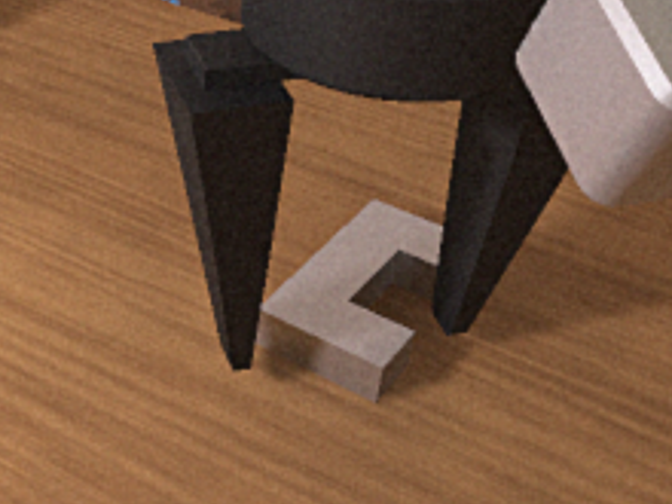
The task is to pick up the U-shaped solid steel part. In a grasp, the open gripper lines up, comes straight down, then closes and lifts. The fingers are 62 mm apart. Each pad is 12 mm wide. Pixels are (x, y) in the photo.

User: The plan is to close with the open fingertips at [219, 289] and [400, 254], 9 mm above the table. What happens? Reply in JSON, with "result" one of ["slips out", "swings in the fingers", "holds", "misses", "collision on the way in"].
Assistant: {"result": "collision on the way in"}
